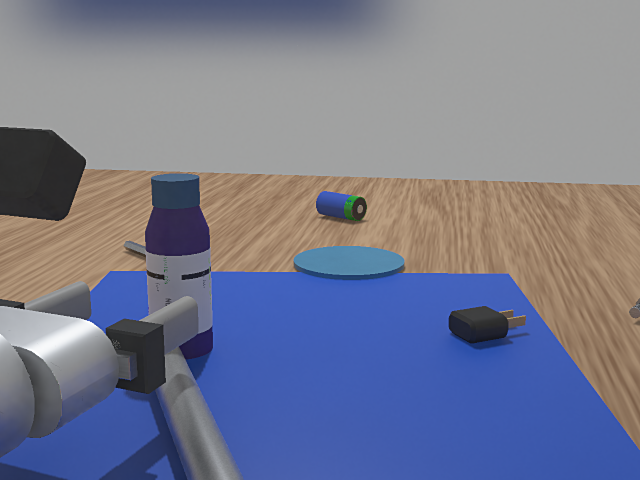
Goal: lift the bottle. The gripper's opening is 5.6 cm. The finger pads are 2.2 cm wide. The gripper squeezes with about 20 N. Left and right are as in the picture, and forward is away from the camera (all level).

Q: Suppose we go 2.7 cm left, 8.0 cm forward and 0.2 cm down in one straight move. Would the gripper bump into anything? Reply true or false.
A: true
